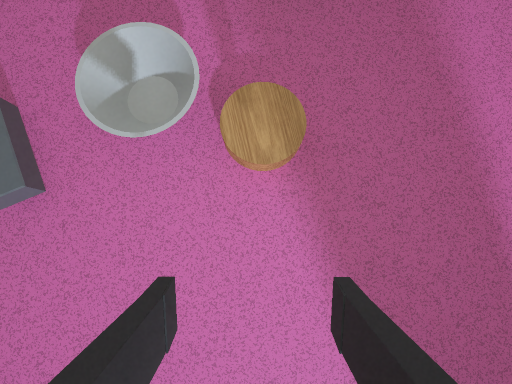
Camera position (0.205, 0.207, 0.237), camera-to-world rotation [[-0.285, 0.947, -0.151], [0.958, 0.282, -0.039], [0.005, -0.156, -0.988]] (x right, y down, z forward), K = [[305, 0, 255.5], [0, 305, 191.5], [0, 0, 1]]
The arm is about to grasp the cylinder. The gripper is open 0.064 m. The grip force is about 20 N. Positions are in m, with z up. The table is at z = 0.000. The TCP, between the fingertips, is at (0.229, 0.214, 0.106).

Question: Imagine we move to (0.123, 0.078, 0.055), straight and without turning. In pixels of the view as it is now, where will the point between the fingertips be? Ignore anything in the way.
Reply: (100, 60)

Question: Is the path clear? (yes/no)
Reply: yes

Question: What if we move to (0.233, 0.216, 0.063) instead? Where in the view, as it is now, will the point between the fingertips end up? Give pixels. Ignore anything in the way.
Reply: (255, 295)

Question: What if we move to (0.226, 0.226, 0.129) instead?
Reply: (291, 317)

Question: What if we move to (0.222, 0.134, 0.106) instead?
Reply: (79, 231)

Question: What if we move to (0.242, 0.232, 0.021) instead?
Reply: (275, 304)
